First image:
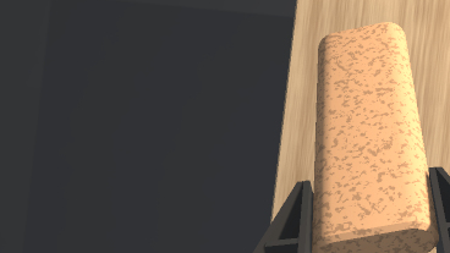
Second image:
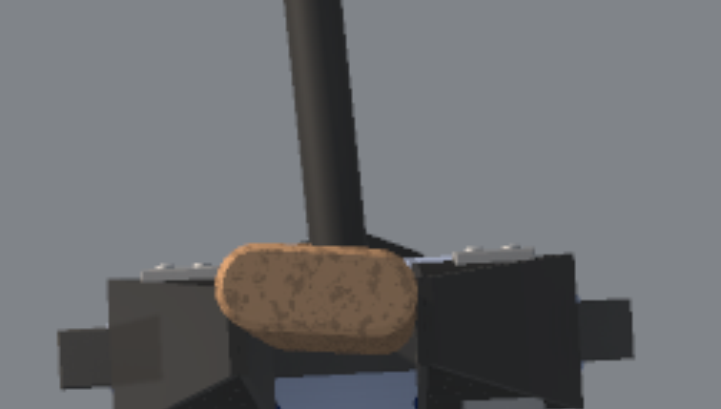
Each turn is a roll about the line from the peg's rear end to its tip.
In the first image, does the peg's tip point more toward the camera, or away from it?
away
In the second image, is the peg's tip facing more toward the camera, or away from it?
toward
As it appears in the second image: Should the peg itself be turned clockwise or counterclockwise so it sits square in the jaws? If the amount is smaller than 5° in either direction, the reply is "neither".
counterclockwise
